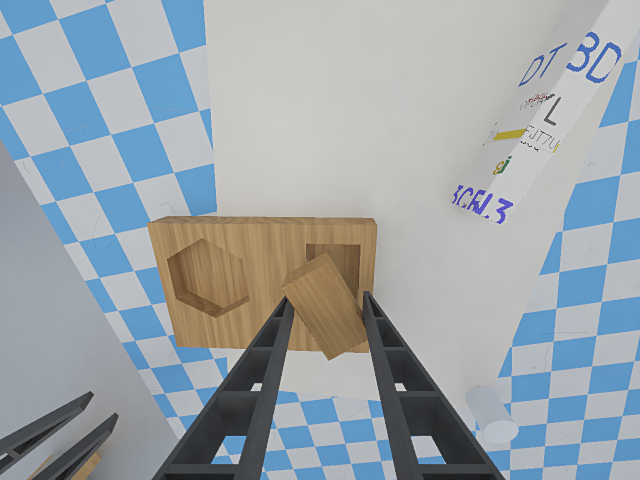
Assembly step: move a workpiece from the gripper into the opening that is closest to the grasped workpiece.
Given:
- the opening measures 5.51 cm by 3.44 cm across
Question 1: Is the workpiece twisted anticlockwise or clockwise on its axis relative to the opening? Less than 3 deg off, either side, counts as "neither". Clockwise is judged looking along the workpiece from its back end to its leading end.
anticlockwise

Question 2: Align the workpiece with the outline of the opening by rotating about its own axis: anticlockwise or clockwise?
clockwise

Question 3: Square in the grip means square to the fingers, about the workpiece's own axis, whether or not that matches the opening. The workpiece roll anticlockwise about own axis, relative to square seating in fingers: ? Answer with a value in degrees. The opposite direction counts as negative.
+30

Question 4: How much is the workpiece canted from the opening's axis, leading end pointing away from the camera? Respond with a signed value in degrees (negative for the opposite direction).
+7

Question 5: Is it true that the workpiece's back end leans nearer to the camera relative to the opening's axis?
yes

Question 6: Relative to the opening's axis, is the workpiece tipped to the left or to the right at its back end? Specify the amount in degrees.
4 deg right

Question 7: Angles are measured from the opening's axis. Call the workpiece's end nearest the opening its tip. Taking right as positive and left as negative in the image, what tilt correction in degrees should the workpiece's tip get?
4°

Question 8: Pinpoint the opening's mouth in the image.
(332, 283)

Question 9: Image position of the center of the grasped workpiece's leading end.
(327, 295)

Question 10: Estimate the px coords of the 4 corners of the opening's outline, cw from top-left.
(305, 243), (360, 244), (357, 318), (308, 317)

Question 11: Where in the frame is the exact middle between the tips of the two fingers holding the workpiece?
(328, 302)

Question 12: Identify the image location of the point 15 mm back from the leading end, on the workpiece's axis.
(327, 307)

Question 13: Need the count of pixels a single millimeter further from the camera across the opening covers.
1.3

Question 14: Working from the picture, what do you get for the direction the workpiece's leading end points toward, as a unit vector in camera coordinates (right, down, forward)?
[-0.03, -0.19, 0.98]

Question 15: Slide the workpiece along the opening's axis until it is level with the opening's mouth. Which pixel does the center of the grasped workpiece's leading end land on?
(328, 281)
